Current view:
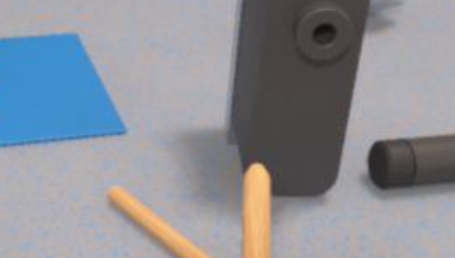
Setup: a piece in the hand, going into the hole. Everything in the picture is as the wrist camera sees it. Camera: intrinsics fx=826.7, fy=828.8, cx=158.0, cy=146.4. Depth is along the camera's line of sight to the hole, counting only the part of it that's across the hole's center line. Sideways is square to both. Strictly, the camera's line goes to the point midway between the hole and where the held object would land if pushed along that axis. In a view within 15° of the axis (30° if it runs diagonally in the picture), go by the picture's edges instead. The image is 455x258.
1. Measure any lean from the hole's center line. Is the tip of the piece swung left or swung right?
It's swung right.
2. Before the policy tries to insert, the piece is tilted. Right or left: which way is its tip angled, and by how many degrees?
Right, 9 degrees
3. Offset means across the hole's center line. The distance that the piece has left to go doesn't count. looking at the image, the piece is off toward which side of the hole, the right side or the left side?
the left side
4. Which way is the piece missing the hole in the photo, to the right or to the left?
It's missing it to the left.
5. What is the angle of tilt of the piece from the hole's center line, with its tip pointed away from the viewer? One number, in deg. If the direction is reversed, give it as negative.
-3
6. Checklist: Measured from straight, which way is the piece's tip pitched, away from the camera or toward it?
The tip is pitched 3° toward the camera.
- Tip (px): (256, 169)
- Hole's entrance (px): (324, 35)
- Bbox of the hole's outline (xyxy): [312, 24, 336, 46]
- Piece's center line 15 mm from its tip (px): (256, 212)
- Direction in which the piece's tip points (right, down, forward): [0.11, -0.59, 0.80]
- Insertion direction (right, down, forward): [-0.02, -0.51, 0.86]
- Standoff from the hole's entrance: 69.8 mm
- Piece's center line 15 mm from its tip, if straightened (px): (265, 206)
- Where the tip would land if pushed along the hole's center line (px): (227, 45)
